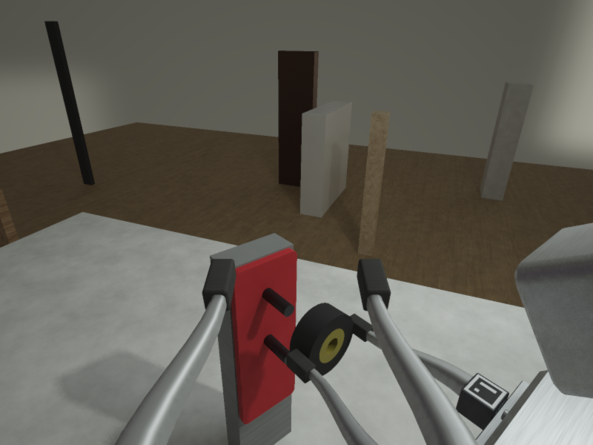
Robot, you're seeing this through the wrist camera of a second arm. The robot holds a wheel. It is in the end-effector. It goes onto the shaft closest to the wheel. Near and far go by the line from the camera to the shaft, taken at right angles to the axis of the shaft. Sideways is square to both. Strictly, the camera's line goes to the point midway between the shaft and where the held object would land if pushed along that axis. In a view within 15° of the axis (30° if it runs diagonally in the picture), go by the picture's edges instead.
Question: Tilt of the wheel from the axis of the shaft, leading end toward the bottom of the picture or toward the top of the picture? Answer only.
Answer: Down

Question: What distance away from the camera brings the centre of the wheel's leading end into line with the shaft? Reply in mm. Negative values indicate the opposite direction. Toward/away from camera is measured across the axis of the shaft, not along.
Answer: 1
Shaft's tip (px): (289, 311)
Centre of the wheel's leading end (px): (312, 332)
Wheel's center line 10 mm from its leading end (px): (324, 340)
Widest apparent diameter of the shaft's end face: 14 px
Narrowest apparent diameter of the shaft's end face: 8 px
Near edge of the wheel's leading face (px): (298, 320)
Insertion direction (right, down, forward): [-0.64, -0.34, 0.69]
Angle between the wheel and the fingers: 4.1°
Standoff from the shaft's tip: 25 mm
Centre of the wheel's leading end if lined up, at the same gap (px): (314, 330)
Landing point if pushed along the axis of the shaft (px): (287, 312)
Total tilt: 4.3°
